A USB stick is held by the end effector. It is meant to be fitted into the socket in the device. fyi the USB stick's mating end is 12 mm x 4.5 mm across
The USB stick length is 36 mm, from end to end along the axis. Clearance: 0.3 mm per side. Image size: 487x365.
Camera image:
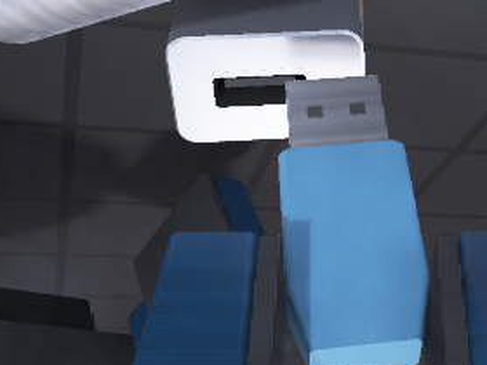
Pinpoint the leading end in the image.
[331, 88]
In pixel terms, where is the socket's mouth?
[260, 90]
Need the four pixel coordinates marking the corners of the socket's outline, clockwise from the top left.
[212, 77], [305, 73], [307, 103], [215, 107]
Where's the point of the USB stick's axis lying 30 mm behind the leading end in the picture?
[358, 300]
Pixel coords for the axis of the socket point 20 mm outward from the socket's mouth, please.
[252, 194]
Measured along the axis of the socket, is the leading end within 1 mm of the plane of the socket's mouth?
No
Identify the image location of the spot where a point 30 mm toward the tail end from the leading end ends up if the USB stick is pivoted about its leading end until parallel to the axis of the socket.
[339, 267]
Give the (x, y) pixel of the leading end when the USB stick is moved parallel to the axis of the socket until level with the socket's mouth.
[330, 67]
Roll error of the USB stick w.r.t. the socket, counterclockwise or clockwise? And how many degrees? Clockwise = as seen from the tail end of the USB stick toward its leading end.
Clockwise, 2 degrees
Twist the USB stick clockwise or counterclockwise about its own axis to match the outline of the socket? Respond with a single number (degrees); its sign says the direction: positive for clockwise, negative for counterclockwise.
-2
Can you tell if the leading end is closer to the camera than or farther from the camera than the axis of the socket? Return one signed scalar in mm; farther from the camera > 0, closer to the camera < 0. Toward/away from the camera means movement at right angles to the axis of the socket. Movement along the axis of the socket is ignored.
-4.0
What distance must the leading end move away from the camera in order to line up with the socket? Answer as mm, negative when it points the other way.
4.0
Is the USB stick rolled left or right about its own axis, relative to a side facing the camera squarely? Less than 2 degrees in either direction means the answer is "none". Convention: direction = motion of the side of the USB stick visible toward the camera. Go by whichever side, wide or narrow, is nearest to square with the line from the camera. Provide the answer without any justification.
Right
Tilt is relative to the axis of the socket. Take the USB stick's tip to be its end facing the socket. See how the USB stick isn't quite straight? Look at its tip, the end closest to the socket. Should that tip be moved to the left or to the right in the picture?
Right
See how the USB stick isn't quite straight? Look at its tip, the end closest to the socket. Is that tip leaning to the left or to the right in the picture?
Left
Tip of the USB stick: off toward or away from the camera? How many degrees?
Toward, 11°
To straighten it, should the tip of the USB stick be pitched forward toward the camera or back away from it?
The tip should be pitched back away from the camera.
